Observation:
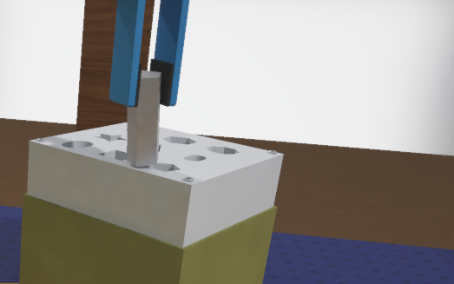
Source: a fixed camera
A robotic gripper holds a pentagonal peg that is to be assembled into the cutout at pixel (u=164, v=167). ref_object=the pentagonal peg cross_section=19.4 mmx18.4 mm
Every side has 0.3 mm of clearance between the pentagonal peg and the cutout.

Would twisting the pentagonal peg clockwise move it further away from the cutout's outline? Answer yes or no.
Yes

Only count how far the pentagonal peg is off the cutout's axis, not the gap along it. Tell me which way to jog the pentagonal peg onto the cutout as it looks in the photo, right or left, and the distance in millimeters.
Right, 12.6 millimeters

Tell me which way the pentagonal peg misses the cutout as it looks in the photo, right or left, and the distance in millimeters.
Left, 12.6 millimeters

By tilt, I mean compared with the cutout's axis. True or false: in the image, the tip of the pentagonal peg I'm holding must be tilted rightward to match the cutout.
False

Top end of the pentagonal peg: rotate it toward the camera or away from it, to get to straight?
Away
